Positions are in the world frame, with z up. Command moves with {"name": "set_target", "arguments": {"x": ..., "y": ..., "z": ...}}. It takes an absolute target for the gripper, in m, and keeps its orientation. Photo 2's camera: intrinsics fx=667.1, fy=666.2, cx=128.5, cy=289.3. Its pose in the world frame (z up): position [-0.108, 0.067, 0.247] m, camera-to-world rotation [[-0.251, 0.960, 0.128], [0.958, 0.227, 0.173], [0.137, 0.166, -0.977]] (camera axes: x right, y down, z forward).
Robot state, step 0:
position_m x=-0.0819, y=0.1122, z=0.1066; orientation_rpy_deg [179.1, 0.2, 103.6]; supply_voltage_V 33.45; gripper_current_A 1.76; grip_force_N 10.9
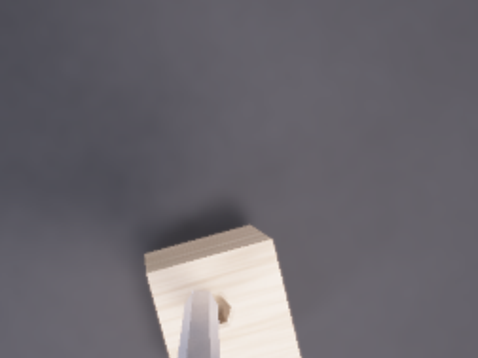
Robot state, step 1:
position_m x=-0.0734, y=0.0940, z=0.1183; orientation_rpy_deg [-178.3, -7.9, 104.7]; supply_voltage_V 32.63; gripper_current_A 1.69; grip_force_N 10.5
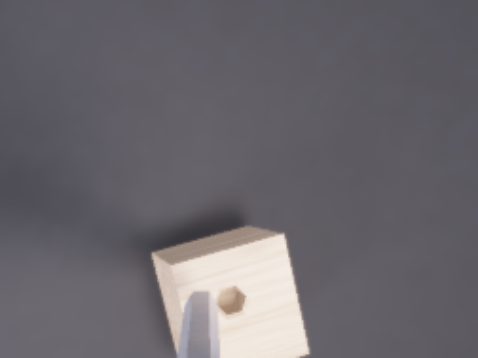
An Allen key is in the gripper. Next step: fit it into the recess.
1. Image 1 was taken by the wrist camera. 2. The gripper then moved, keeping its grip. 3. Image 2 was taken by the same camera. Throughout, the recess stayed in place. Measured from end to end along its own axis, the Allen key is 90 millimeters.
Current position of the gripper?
x=-0.0734, y=0.0940, z=0.1183
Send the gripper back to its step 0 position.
{"name": "set_target", "arguments": {"x": -0.0819, "y": 0.1122, "z": 0.1066}}
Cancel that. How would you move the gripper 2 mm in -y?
{"name": "set_target", "arguments": {"x": -0.0734, "y": 0.0920, "z": 0.1183}}
